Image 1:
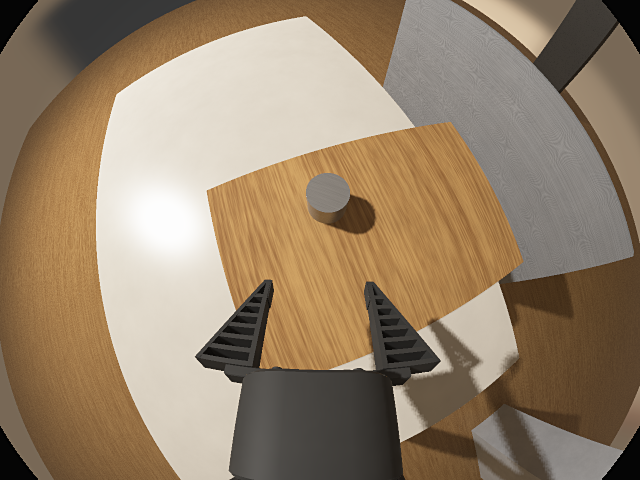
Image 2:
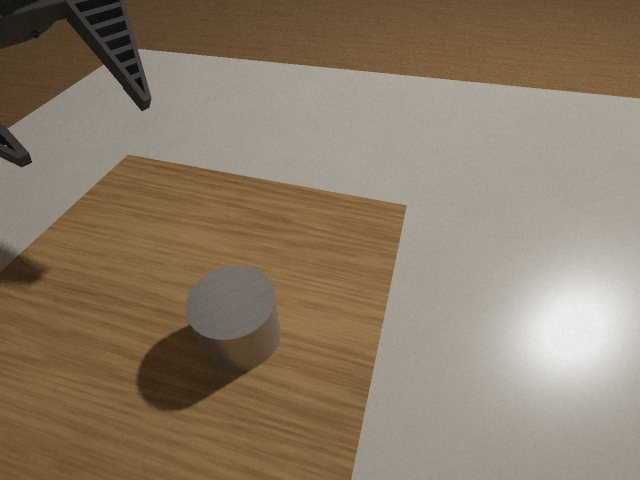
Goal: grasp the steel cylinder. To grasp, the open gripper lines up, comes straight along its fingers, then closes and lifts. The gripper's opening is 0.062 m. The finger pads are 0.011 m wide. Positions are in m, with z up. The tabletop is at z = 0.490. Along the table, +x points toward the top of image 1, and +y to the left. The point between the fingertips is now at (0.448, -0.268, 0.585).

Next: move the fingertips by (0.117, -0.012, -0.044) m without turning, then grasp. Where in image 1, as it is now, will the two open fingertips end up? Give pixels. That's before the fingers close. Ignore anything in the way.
(300, 167) and (361, 169)

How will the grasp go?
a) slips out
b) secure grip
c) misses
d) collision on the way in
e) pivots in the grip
c

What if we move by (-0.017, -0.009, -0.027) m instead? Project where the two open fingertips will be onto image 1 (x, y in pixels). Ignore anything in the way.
(290, 307) and (369, 308)

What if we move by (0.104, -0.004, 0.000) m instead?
(285, 153) and (362, 154)

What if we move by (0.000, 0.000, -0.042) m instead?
(282, 287) and (355, 288)

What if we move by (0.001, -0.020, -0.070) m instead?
(307, 288) and (370, 288)
